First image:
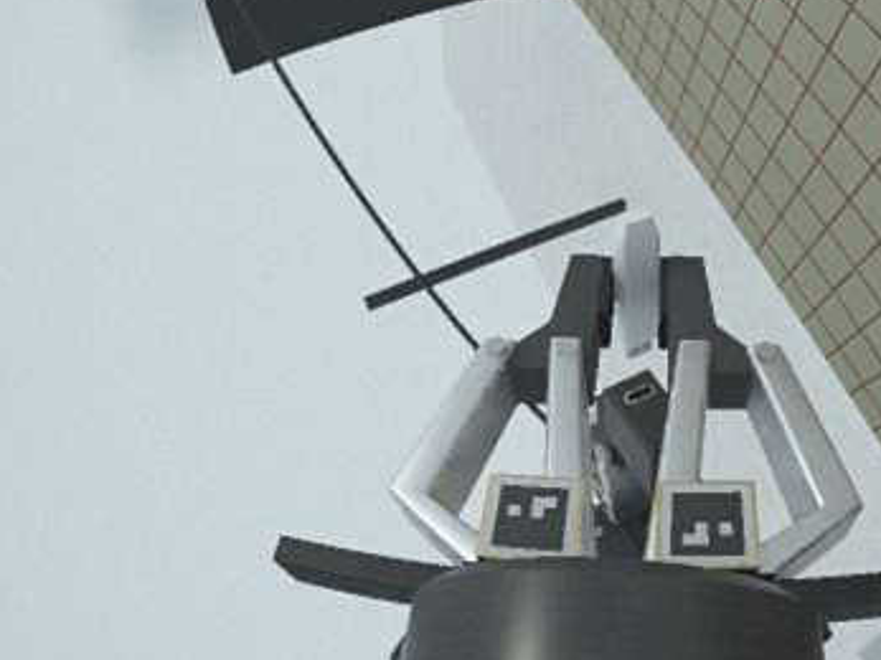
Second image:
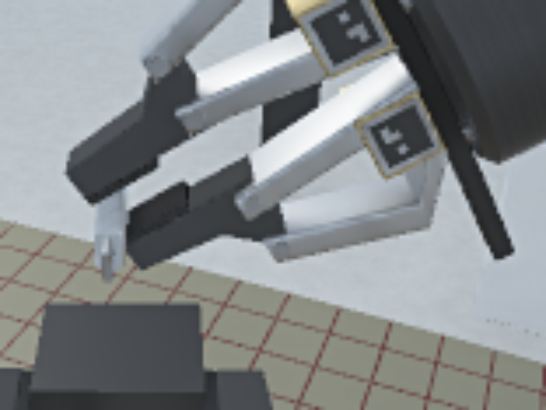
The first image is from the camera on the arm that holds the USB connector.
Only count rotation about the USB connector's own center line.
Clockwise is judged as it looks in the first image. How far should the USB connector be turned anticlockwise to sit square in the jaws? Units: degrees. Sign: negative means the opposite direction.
-31.0
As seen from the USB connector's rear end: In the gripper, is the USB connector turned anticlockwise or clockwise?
anticlockwise
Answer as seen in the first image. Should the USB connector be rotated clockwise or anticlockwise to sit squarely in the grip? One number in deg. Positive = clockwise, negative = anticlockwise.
31.0
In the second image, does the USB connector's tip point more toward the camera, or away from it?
toward
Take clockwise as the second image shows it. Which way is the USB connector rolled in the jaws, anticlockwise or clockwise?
clockwise
